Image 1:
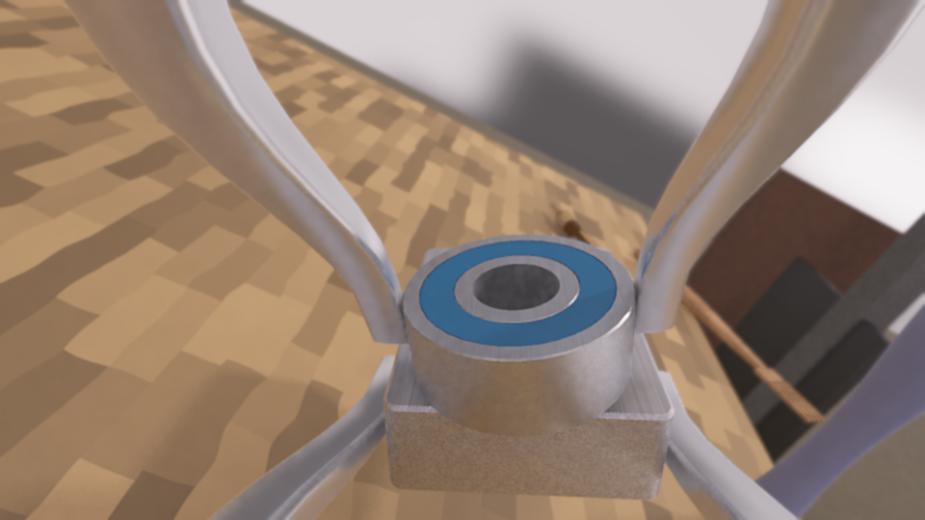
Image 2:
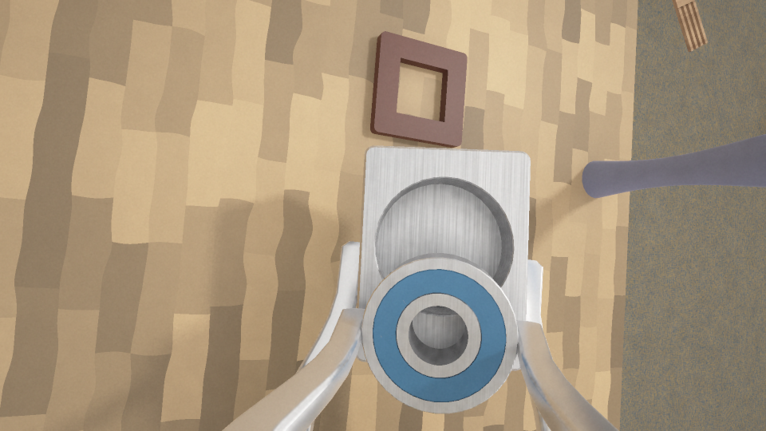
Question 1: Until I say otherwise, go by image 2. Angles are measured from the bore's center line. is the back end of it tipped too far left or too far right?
left
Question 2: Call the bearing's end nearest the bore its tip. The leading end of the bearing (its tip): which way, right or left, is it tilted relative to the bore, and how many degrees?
Right, 5.3°
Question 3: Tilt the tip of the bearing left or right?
Left
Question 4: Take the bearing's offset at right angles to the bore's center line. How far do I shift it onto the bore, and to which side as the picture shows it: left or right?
1.9 mm to the right
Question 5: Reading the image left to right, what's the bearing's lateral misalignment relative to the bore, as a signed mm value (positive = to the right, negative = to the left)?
-1.9 mm
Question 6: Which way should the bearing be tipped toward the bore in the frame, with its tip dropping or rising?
dropping
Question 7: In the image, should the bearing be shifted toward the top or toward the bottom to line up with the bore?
Toward the top
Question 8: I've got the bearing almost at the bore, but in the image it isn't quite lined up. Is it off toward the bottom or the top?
bottom
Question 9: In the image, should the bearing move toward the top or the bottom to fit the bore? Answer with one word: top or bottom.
top
